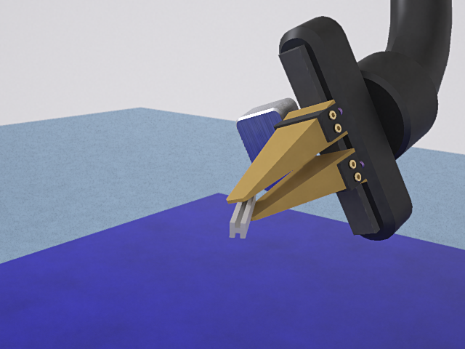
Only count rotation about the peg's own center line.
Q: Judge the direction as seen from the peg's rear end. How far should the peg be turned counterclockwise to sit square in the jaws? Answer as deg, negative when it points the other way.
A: -26
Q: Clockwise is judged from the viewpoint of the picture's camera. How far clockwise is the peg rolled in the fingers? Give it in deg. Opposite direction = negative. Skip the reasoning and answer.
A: 26
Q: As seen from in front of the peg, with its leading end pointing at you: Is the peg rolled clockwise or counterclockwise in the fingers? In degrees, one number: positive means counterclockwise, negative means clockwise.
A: -26
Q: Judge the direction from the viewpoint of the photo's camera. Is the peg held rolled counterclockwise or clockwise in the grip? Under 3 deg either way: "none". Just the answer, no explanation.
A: clockwise
